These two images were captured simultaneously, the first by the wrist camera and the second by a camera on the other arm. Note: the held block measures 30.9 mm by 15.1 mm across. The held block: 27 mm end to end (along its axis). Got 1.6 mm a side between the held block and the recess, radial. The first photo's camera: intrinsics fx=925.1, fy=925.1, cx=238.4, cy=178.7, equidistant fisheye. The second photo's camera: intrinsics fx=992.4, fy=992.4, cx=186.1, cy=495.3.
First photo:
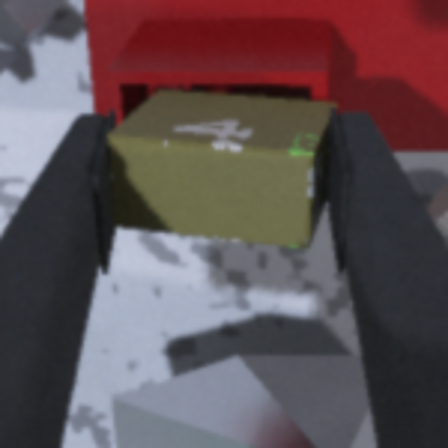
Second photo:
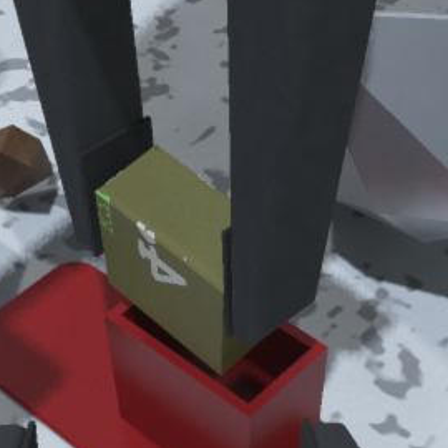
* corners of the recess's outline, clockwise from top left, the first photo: (119, 84), (312, 84), (312, 179), (127, 176)
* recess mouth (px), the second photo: (214, 330)
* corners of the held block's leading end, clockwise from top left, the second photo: (112, 283), (162, 242), (271, 329), (220, 374)
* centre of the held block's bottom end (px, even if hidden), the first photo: (246, 137)
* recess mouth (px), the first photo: (216, 132)
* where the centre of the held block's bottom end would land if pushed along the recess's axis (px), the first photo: (248, 129)
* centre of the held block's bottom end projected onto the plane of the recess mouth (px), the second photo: (191, 318)
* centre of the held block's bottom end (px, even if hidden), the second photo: (190, 306)
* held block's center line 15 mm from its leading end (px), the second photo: (189, 258)
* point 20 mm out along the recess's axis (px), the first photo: (200, 181)

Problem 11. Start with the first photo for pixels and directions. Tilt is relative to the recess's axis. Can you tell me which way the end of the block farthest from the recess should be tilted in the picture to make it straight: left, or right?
Right

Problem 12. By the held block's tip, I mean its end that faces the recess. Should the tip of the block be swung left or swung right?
It should be swung left.

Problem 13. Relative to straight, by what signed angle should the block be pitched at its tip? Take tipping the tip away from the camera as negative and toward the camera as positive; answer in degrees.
+3°

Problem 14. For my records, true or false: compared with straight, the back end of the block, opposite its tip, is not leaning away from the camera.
True

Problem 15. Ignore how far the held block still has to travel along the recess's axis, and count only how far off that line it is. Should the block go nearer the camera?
No

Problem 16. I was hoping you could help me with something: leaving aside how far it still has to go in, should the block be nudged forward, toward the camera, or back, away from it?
back
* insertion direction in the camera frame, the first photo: [0.11, -0.43, 0.90]
